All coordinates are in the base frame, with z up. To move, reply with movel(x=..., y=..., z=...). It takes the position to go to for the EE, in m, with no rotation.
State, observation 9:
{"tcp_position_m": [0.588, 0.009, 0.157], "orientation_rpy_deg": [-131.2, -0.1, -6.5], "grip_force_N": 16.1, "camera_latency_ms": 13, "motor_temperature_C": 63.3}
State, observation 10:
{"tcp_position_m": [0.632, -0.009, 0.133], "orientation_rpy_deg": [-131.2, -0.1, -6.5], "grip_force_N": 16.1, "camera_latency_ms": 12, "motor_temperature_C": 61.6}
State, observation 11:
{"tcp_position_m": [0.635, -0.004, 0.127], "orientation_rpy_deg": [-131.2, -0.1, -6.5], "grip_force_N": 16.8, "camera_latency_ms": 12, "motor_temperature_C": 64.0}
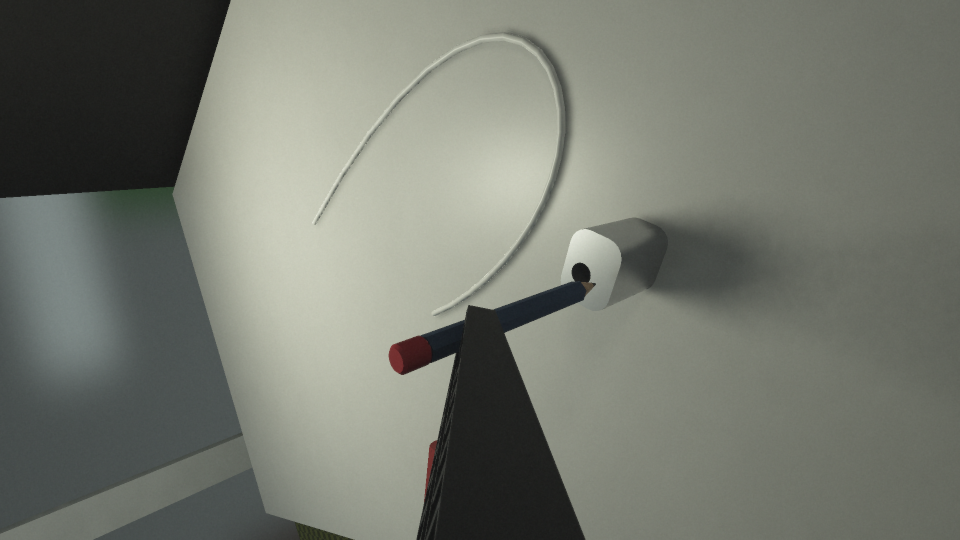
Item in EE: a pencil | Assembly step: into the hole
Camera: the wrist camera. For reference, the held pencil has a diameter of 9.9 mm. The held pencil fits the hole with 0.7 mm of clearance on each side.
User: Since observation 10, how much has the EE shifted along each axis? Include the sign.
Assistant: [0.003, 0.005, -0.006]
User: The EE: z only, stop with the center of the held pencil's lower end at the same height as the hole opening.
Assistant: movel(x=0.635, y=-0.004, z=0.119)
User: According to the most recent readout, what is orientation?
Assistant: [-131.2, -0.1, -6.5]
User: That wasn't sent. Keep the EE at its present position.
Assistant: movel(x=0.635, y=-0.004, z=0.127)
